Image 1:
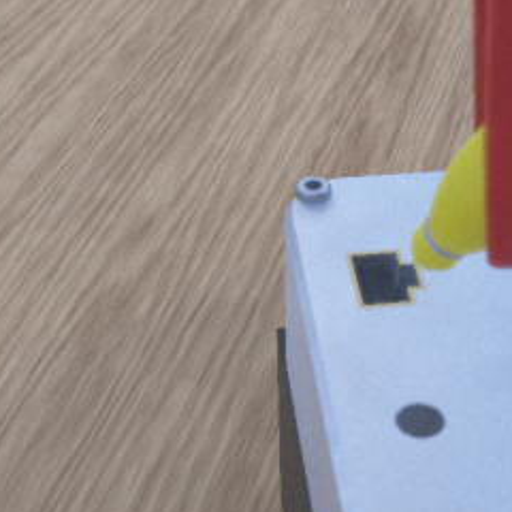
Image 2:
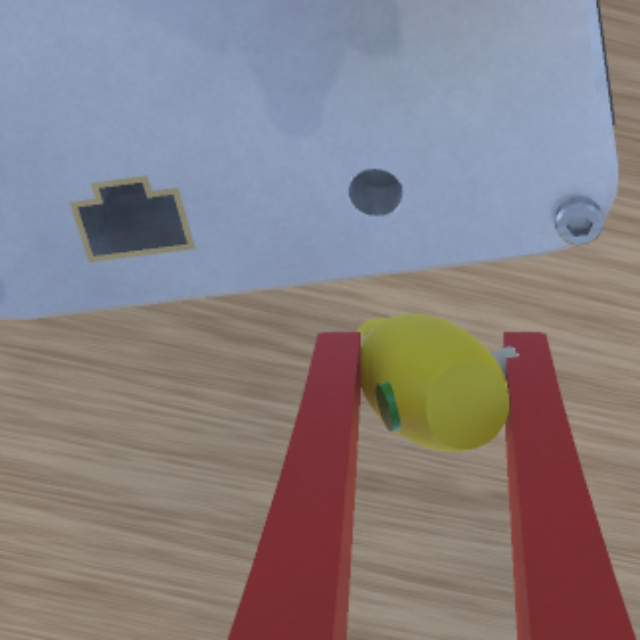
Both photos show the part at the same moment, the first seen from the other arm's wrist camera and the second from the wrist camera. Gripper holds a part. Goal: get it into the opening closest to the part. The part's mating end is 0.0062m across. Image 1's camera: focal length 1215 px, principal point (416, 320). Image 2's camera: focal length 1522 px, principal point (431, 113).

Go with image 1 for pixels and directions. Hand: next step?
Tilt the part's back end 25.9° left and 19.4° farther from the camera, pivoting on its leading end. Move the part 0.7 mm right and 2.3 mm farther from the camera. Then push it straight in.
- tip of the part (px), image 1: (428, 254)
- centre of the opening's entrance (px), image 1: (420, 419)
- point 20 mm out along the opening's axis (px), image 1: (430, 304)
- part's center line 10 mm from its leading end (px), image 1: (471, 212)
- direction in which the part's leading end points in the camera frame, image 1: [-0.47, 0.42, 0.78]
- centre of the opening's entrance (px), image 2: (375, 193)
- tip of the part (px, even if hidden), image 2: (375, 344)
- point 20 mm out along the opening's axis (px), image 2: (361, 286)
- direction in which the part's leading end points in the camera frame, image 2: [-0.30, -0.03, 0.95]
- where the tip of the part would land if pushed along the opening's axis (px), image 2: (393, 200)
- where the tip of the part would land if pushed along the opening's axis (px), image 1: (414, 431)
